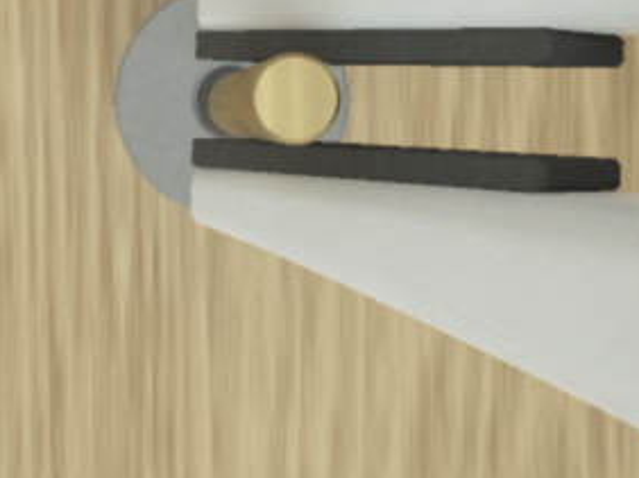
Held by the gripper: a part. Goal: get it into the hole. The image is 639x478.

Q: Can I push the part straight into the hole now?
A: Yes. It's lined up and straight, so slide it straight in.
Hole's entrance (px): (232, 99)
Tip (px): (238, 104)
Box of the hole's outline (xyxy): [197, 64, 266, 134]
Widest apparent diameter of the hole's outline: 70 px
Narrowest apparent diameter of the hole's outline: 70 px
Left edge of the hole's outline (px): (196, 99)
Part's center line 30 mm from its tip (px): (277, 100)
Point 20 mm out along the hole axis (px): (254, 98)
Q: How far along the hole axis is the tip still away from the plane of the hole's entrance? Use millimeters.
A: Unclear when looking along the axis: about 4 to 18 mm. A look from the side would help.
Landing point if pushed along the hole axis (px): (231, 104)
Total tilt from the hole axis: 1°
